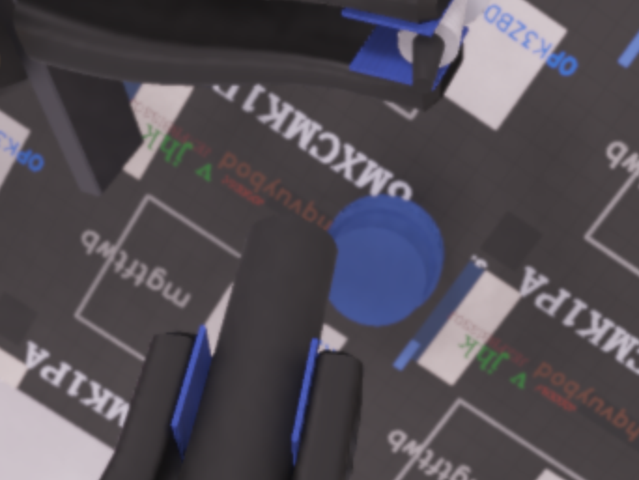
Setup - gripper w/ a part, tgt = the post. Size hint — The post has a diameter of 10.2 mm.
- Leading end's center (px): (292, 244)
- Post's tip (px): (422, 86)
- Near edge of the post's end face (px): (424, 78)
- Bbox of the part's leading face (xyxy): [246, 214, 338, 272]
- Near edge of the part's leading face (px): (296, 215)
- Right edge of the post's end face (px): (432, 88)
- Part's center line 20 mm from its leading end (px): (265, 359)
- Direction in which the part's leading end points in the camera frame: [0.10, -0.75, 0.65]
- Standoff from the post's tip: 17.4 mm
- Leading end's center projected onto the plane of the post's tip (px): (312, 159)
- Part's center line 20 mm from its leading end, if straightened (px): (265, 359)
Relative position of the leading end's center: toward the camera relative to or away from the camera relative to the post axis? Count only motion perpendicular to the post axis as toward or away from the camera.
Away
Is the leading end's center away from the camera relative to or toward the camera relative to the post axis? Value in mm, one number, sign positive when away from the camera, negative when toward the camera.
20.3
